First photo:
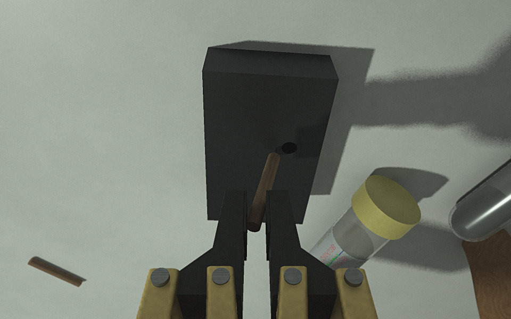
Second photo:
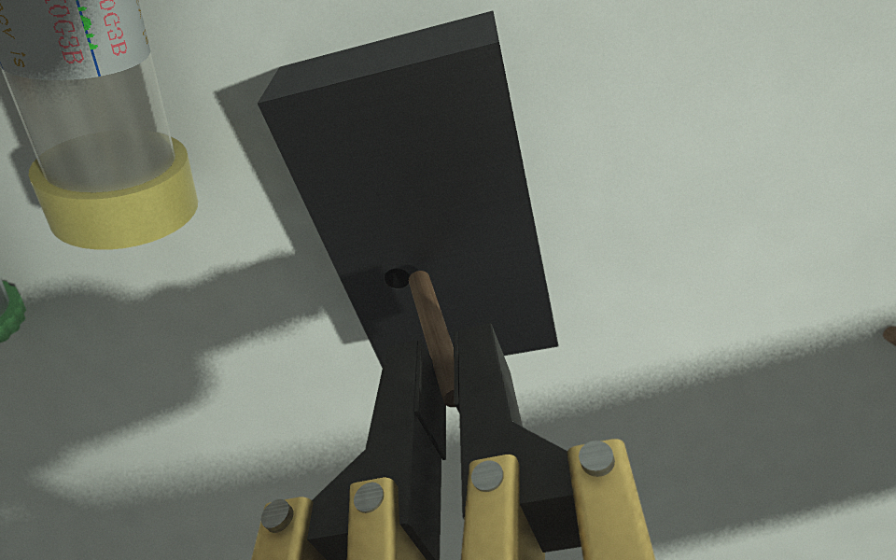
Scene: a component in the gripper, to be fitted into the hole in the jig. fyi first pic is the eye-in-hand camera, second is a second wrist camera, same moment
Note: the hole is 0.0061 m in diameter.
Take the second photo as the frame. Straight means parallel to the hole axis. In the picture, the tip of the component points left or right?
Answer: left
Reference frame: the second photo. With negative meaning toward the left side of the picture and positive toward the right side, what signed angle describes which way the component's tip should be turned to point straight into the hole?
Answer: +13°
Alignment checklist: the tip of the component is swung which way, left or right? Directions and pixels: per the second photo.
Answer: left
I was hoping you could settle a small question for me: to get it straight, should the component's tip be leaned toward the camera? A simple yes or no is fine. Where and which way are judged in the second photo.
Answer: Yes
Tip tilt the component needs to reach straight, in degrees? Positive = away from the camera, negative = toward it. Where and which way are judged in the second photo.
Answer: -4°
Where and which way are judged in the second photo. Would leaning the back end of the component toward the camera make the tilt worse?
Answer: Yes
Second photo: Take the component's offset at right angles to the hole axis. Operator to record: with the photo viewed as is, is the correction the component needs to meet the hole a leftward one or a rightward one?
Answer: Leftward
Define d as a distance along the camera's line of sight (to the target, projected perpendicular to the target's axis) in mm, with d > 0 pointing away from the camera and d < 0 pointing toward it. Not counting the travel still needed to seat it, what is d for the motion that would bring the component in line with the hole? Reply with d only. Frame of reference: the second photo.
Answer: 3.8
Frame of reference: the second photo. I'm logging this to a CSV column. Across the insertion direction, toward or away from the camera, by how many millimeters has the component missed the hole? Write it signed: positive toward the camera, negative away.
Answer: 3.8
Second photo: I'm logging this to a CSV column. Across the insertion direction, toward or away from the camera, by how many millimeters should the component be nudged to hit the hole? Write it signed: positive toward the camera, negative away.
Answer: -3.8
